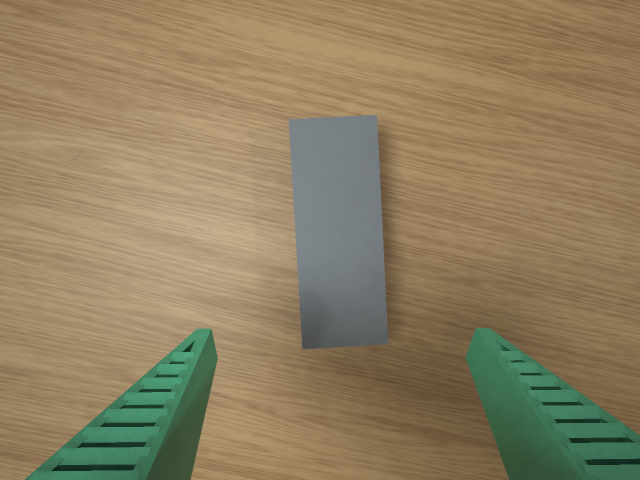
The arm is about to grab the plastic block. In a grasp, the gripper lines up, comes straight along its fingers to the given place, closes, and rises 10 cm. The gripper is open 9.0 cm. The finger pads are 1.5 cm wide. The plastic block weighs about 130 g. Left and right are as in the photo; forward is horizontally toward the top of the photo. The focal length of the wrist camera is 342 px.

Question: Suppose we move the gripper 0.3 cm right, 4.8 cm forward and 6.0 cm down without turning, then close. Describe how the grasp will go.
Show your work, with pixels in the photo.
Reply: Open fingertips: [253, 212] and [425, 213]
Their height above the table: 2.5 cm
Way in: clear.
The fingers overlap it by 0.6 cm from their tips.
Width at the pads: 4.5 cm
Once gripped, the pads press on it about 5° from head-on.
Weight: about 130 g
Center of mass: [337, 233]
The pads can hold that.
Answer: It's held firmly, and lifts cleanly.

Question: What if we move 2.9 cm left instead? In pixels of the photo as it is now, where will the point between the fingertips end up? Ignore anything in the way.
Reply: [262, 344]

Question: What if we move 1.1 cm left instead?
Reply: [311, 343]

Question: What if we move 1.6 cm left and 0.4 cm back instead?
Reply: [299, 356]

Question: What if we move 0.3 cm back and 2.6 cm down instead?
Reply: [339, 328]

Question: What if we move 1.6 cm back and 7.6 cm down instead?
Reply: [331, 324]

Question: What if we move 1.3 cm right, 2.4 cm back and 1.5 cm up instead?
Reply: [388, 435]

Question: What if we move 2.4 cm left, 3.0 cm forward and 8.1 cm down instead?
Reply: [289, 245]
